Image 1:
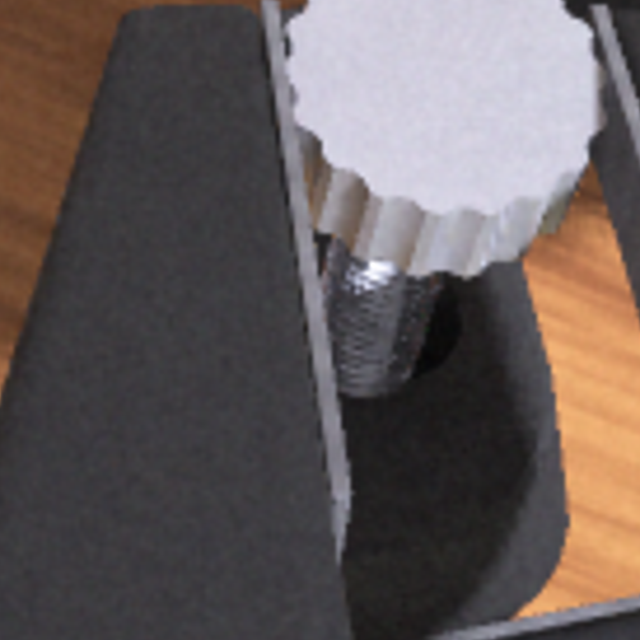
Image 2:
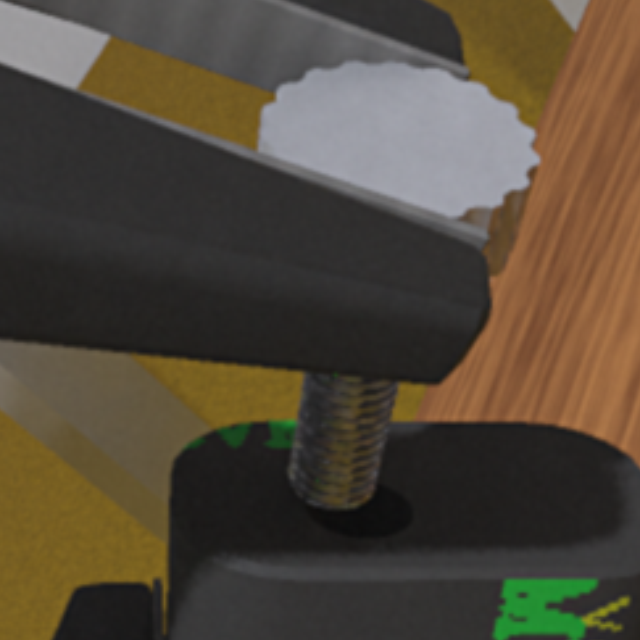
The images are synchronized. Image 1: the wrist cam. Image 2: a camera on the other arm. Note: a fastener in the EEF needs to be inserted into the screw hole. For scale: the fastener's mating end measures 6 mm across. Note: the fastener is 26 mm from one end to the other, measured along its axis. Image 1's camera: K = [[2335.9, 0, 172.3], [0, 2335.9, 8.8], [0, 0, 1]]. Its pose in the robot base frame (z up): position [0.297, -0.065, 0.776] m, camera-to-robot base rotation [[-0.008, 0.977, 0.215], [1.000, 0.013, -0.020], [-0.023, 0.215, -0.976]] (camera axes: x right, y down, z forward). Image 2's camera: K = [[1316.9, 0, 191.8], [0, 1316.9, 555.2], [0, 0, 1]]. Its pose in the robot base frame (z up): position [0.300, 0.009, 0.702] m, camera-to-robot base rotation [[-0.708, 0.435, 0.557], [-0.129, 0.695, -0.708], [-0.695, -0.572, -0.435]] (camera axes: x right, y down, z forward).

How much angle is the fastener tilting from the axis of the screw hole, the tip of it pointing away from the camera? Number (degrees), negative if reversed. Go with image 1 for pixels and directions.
0
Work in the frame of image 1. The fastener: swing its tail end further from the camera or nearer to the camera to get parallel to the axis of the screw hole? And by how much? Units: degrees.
0°
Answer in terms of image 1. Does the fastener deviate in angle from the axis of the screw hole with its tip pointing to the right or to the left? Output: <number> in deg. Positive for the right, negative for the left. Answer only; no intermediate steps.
-15
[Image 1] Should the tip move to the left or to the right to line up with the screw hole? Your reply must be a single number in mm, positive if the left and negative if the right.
-2.2
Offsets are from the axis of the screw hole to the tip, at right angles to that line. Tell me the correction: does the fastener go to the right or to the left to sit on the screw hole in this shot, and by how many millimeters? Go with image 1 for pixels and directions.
To the right, 2.2 millimeters
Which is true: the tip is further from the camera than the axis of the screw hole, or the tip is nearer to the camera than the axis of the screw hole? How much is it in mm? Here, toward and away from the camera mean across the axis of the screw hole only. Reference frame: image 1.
1.6 mm nearer
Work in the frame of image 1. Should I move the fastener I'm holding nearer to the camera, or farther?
I should move it farther.
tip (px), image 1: (359, 349)
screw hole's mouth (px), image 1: (395, 319)
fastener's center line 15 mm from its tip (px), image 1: (405, 201)
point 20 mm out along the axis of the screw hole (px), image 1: (350, 134)
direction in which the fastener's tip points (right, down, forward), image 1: [-0.08, 0.58, 0.81]
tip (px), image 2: (331, 479)
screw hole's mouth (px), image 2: (359, 508)
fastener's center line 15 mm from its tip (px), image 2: (366, 301)
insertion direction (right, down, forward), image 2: [-0.03, 0.82, 0.57]
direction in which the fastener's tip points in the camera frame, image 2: [-0.05, 0.64, 0.77]
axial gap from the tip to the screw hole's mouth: 0.9 mm
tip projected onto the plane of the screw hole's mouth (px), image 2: (330, 490)
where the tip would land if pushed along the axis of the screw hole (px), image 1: (361, 355)
